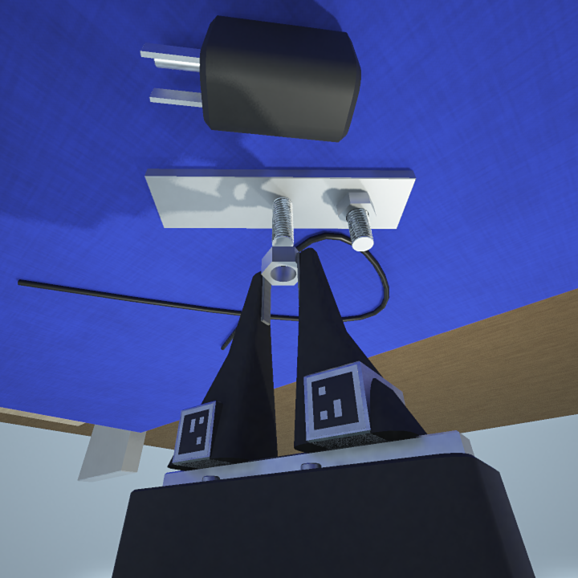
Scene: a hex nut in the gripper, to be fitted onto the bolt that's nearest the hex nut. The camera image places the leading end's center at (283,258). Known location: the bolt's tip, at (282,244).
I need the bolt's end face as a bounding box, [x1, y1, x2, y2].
[272, 236, 293, 251]
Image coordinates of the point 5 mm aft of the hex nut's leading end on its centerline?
(283,267)
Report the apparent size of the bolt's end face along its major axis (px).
21
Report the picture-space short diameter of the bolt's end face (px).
15
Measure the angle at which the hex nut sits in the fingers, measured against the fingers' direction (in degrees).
0
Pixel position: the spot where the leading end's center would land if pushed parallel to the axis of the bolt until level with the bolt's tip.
(283,244)
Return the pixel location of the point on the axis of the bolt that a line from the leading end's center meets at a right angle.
(282,258)
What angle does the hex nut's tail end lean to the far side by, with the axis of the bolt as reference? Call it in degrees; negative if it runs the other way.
0
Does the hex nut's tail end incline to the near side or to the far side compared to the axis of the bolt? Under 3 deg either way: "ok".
ok
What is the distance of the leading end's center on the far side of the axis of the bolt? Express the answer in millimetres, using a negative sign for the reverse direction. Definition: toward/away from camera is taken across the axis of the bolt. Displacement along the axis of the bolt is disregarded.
0
